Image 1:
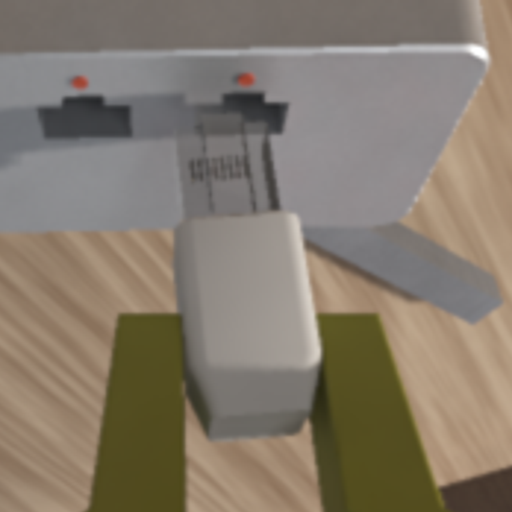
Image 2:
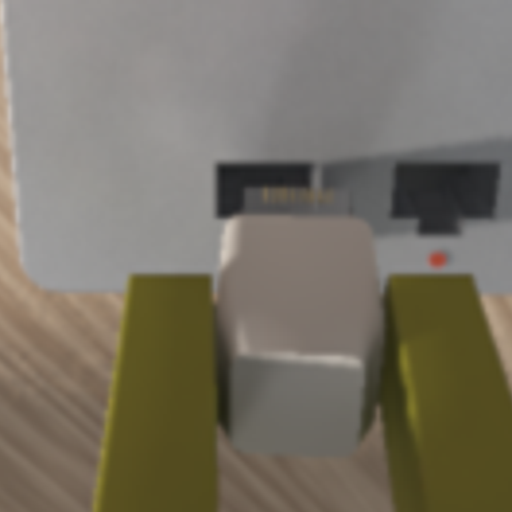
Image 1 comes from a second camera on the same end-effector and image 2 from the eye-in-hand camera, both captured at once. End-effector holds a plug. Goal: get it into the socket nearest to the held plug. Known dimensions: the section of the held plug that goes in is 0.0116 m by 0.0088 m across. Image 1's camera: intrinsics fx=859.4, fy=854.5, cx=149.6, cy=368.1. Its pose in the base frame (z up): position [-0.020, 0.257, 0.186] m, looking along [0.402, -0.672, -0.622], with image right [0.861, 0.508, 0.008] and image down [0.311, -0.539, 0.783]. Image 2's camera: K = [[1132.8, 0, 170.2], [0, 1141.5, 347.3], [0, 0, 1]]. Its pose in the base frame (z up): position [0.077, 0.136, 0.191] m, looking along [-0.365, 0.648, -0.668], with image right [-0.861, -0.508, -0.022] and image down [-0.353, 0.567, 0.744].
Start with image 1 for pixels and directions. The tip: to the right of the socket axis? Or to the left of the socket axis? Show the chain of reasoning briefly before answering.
Tip at [218, 139], socket at [240, 119]
Gap along the axis ≈ 3.9 mm
Pushed straight in, it lands at [217, 113]
Its miss has a component of 22.4 px to the left
Scale that way ≈ 7.69 px/mm
Offset = 22.4 / 7.69 = 2.9 mm
Answer: left
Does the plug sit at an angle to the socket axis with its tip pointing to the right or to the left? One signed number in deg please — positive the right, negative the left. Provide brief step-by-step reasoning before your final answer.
Tip at [218, 139]
30 mm back along its center line: [247, 353]
If it were straight, that would be at [228, 357]
The difference has a component of 19.0 px to the right
At about 8.61 px/mm, that's 19.0 / 8.61 = 2.2 mm
Its back end leans asin(2.2 / 30) = 4° that way, so its tip points to the left
Answer: -4
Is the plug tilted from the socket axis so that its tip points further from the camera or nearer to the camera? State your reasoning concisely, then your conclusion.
If it were straight, the plug would be seen about 56° from end-on
It's seen about 55° from end-on
Its back end leans 56 - 55 = 1° nearer to the camera, so its tip points further from the camera
Answer: further
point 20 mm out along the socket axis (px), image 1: [247, 256]
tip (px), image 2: [296, 214]
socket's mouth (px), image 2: [267, 190]
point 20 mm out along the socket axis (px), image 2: [277, 262]
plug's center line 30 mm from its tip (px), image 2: [296, 351]
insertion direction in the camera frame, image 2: [0.03, -0.48, 0.88]
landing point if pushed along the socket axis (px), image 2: [293, 202]
